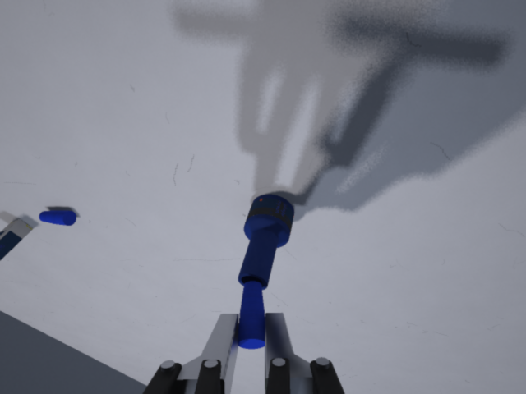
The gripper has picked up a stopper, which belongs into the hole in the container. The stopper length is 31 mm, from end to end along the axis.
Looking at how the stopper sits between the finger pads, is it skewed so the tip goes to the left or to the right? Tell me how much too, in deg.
0.0°

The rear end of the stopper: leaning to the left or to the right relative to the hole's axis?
right

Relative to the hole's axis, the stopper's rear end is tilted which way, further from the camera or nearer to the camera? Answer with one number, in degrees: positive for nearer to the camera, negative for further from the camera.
2.5

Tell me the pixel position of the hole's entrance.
(252, 282)

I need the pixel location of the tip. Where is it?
(252, 285)

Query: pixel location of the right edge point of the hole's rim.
(264, 285)

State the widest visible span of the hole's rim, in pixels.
24 px

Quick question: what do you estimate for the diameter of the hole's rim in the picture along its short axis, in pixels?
11 px

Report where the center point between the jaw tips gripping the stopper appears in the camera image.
(252, 327)

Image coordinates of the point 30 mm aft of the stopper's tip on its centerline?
(251, 342)

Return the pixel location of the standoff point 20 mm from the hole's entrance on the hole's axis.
(243, 316)

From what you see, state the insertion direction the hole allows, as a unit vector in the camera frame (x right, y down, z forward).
[0.22, -0.68, 0.70]

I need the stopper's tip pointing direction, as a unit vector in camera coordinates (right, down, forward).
[-0.01, -0.70, 0.72]

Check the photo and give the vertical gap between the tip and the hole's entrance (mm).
2.3 mm

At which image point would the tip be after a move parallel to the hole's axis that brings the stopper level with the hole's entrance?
(253, 281)

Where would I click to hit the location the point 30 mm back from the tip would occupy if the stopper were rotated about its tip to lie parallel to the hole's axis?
(237, 340)

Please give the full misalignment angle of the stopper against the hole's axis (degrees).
13.4°
